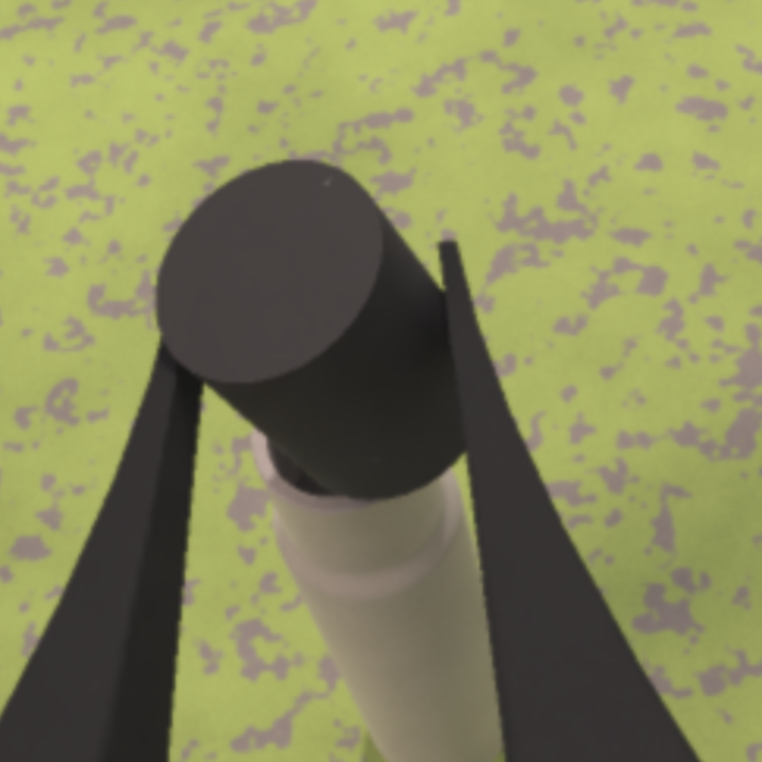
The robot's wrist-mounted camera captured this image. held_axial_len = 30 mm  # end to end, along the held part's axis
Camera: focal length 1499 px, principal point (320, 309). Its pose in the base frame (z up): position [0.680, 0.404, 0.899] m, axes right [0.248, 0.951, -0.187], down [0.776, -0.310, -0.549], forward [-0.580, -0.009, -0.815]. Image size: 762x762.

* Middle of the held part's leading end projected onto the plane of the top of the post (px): (394, 421)

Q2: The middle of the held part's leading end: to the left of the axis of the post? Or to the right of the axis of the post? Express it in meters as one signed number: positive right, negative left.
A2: 0.007

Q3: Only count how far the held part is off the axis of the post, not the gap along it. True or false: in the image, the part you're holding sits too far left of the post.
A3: False

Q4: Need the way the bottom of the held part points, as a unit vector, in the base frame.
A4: [0.00, 0.25, -0.97]
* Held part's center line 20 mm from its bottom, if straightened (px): (357, 298)

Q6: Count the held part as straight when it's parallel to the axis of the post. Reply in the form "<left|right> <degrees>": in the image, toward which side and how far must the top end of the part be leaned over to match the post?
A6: right 14

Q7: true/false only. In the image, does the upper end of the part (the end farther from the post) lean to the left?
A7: true
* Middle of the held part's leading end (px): (387, 399)
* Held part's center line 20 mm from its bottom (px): (311, 317)

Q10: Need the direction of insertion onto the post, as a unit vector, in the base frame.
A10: [0.00, 0.00, -1.00]

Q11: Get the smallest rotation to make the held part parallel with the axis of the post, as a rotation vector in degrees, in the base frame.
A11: [-14, 0, 0]
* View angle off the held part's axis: 34 deg
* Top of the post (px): (337, 431)

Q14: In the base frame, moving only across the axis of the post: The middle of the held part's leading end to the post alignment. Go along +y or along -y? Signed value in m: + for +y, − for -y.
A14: -0.007
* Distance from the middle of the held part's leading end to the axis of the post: 0.007 m
